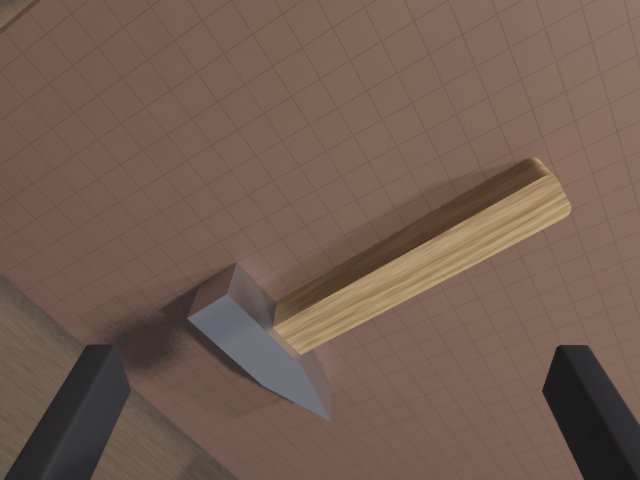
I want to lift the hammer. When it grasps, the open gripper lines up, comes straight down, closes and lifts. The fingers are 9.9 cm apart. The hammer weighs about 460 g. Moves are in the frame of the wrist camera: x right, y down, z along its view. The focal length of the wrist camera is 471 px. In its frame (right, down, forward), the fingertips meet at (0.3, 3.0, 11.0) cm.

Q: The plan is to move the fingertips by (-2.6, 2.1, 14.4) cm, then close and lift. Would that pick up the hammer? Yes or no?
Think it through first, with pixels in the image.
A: Open fingertips: (186, 335) and (369, 335)
Their height above the table: 0.9 cm
Way in: clear.
The fingers overlap it by 1.7 cm from their tips.
Width at the pads: 5.4 cm
Once gripped, the pads press on it about 15° from head-on.
Weight: about 460 g
Center of mass: (276, 333), 0.4 cm horizontally from the middle of where it's gripped
The pads can hold that.
Answer: Yes

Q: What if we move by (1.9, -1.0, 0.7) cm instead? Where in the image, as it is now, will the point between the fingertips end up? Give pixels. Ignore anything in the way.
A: (410, 323)

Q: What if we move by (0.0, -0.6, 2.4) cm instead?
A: (331, 324)

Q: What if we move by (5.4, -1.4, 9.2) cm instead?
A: (452, 278)

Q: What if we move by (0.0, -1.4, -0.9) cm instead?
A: (335, 314)

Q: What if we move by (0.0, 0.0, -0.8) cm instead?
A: (335, 379)

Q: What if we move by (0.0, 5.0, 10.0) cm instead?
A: (327, 421)

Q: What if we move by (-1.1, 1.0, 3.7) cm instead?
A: (294, 368)

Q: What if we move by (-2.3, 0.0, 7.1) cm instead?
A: (267, 318)
